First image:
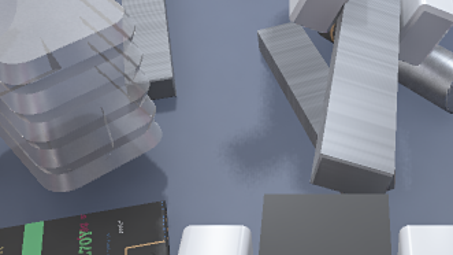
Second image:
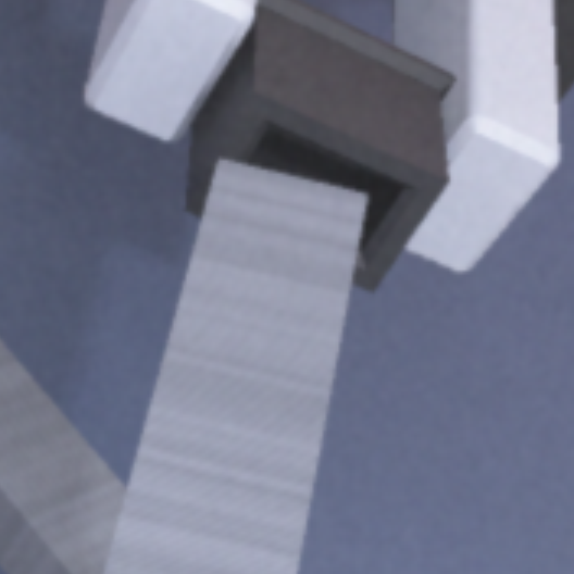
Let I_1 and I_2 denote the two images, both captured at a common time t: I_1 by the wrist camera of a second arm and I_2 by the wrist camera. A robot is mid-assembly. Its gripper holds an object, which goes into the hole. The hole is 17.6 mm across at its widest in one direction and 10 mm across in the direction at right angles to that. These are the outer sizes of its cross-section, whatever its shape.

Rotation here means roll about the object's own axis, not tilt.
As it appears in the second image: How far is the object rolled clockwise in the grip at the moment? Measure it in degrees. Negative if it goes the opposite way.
+9
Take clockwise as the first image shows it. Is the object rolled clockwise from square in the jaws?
no
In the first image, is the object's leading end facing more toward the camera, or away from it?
toward
